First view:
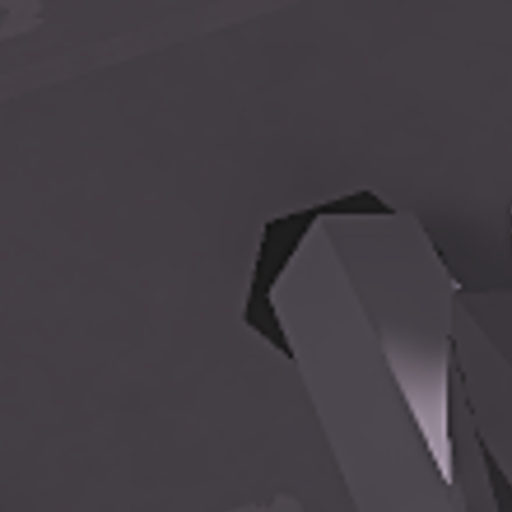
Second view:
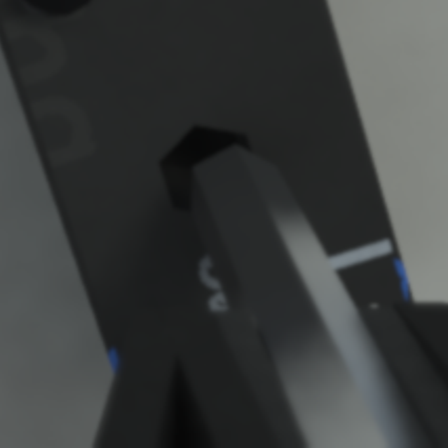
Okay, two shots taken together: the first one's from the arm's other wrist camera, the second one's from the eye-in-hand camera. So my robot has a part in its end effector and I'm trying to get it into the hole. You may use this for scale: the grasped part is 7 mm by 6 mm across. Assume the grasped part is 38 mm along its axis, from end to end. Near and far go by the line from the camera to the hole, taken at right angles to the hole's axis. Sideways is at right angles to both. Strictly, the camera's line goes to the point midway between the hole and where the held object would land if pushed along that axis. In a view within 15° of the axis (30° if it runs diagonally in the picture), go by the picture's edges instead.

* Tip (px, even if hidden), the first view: (360, 285)
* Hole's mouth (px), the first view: (343, 286)
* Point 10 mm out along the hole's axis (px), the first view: (404, 416)
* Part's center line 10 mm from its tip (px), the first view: (429, 424)
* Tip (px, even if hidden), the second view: (232, 186)
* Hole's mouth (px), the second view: (209, 171)
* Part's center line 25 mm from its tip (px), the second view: (327, 390)
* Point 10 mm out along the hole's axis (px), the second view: (241, 234)
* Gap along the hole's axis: 2 mm
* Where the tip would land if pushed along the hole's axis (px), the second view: (225, 172)
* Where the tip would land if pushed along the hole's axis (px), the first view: (347, 257)
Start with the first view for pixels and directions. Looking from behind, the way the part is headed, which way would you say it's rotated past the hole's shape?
Clockwise.
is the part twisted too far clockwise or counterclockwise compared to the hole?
clockwise
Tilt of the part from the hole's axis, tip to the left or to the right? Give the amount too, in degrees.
0°
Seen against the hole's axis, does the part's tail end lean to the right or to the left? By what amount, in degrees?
0°
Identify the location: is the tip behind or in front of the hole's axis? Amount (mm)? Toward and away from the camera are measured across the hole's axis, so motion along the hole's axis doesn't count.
In front, 1 mm
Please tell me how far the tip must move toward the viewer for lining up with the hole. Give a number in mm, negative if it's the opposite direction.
-1
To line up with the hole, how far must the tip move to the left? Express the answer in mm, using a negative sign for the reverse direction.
1
